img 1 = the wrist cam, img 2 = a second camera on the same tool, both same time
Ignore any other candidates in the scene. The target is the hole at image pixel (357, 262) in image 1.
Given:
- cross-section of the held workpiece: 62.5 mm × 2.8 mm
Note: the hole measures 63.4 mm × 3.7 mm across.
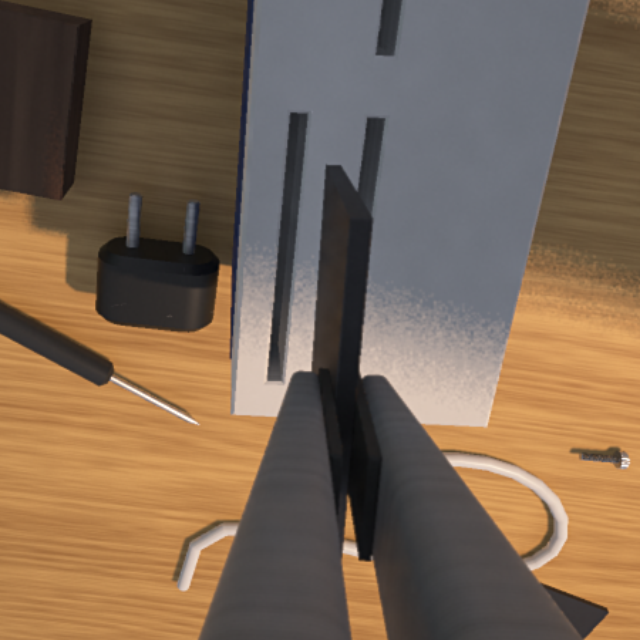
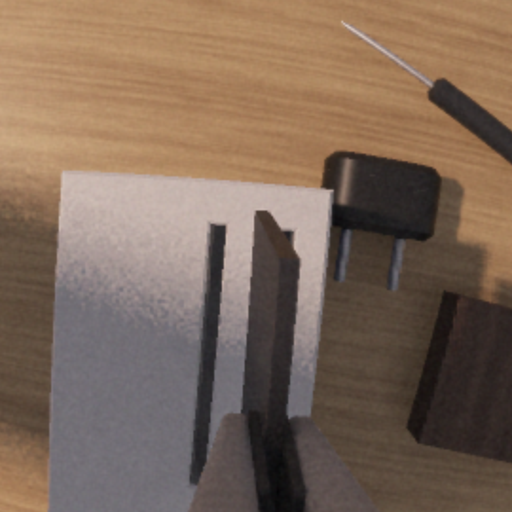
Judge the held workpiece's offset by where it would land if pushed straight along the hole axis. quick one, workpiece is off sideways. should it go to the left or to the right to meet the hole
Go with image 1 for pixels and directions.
to the right

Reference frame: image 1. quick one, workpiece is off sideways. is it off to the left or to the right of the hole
to the left

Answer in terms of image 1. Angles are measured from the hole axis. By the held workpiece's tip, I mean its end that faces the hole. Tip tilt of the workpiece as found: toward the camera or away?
As found, the tip is tilted 8.1° away from the camera.

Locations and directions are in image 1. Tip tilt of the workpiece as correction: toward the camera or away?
As correction, the tip should be tilted 8.1° toward the camera.

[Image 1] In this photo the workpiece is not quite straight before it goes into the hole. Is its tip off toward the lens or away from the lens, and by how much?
Away from the lens, 8.1°

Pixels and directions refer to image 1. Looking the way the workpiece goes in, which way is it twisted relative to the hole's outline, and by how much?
Counterclockwise, 1.5°

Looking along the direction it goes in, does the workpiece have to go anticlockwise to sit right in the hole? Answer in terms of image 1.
No
